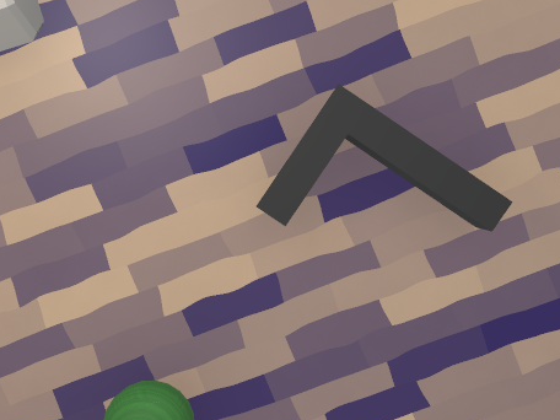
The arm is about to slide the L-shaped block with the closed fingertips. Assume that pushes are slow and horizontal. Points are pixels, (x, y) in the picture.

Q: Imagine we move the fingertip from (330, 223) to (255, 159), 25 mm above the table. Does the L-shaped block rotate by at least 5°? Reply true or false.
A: true
